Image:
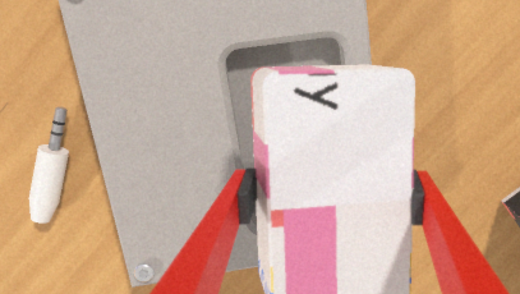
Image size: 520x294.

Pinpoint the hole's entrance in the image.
(296, 139)
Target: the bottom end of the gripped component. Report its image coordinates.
(318, 175)
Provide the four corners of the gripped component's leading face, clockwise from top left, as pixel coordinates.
(252, 69), (377, 66), (375, 268), (261, 280)
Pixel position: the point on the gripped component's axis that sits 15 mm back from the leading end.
(331, 189)
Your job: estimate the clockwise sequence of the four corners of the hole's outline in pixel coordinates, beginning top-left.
(222, 51), (343, 35), (361, 216), (253, 233)
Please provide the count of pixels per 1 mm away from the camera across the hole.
3.1
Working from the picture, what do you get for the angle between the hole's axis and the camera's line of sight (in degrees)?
15
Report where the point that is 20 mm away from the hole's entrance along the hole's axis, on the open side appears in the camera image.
(301, 157)
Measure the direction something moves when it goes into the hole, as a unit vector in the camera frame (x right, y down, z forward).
[-0.13, -0.32, 0.94]
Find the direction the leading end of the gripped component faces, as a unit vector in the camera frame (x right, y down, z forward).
[-0.23, -0.22, 0.95]
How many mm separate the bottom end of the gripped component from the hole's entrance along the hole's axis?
35.9 mm
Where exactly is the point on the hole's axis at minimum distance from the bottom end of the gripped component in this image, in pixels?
(307, 174)
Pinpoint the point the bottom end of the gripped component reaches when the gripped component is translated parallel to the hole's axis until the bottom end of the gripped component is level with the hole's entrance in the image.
(305, 140)
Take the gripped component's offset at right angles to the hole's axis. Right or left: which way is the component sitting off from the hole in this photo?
right
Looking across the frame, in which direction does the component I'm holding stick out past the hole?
To the right.
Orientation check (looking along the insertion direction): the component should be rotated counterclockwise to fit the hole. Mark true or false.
True
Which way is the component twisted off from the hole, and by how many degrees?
Clockwise, 7°
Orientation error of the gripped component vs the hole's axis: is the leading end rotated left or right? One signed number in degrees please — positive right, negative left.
-7
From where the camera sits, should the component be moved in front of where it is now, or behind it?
in front
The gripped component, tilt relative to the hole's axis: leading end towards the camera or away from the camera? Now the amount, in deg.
4° away
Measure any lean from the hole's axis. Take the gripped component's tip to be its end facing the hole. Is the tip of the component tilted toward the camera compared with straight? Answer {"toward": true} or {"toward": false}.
{"toward": false}
